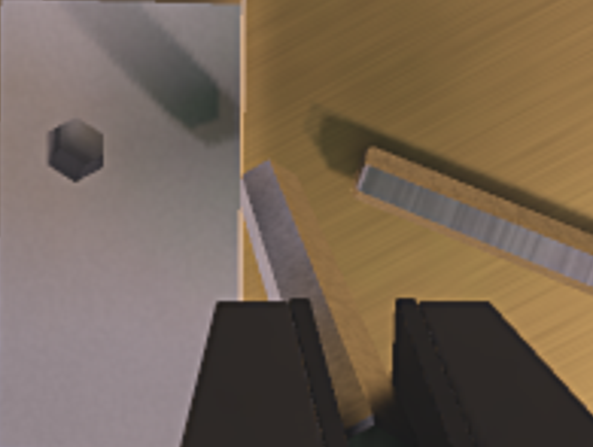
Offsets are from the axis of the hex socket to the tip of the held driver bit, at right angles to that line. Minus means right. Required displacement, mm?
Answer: 21 mm

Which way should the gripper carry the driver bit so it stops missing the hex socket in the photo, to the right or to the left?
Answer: It should carry it to the left.

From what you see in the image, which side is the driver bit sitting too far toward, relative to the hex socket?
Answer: The right

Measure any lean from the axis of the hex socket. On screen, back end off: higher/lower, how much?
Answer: Lower, 4°

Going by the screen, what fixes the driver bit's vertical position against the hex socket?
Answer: Bring it higher

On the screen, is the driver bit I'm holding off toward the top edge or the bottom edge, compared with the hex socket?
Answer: bottom

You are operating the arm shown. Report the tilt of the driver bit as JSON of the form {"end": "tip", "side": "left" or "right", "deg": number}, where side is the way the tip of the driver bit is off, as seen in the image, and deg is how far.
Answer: {"end": "tip", "side": "left", "deg": 7}

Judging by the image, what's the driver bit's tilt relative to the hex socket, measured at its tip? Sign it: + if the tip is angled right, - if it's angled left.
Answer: -7°
